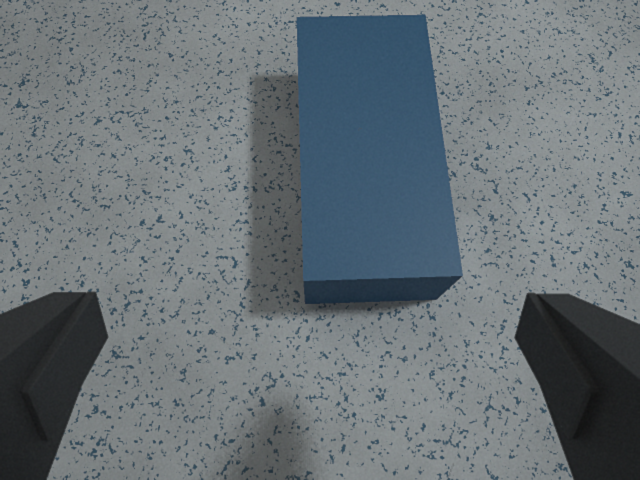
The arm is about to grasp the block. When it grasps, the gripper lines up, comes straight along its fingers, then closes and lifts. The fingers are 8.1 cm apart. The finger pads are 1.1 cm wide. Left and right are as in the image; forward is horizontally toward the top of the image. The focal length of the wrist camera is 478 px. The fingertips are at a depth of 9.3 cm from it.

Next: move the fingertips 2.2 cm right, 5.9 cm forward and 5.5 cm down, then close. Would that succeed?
Yes.

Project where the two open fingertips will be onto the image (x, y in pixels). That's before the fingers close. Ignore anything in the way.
[258, 176] and [492, 177]

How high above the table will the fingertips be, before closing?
3.3 cm

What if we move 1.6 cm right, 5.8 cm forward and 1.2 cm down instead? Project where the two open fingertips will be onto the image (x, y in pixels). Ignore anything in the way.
[220, 99] and [531, 101]

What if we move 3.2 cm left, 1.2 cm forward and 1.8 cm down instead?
[8, 279] and [350, 281]

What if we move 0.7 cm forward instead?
[109, 277] and [514, 278]

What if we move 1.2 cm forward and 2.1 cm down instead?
[146, 281] and [476, 282]

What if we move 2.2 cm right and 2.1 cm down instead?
[232, 331] and [574, 332]

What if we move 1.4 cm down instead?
[129, 326] and [494, 326]

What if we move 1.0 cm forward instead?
[110, 266] and [512, 268]
